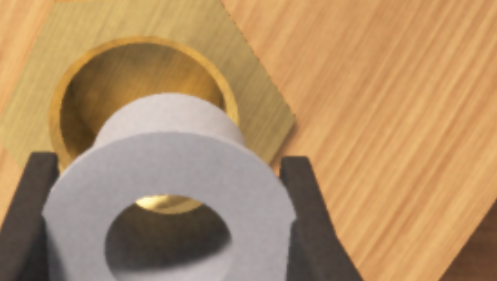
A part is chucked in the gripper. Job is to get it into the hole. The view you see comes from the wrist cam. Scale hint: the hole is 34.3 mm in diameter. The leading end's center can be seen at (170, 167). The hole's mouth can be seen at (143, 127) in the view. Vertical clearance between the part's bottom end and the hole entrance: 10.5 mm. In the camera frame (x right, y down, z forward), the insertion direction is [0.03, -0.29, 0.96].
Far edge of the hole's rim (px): (139, 201)
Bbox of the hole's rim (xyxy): [58, 45, 228, 201]
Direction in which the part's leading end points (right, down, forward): [0.03, -0.28, 0.96]
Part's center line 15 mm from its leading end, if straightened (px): (169, 206)
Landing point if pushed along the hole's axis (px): (170, 144)
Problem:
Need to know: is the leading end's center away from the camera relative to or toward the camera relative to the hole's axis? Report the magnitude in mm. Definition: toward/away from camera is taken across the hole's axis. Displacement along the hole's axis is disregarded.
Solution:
Away, 3.5 mm
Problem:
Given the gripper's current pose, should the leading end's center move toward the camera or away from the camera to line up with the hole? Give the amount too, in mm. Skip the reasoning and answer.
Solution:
Toward, 3.5 mm
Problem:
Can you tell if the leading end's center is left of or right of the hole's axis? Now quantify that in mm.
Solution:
Right, 5.7 mm
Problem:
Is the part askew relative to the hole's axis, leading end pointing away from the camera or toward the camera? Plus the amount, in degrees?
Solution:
Away, 1°
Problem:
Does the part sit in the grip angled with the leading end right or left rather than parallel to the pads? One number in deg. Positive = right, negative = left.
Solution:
0
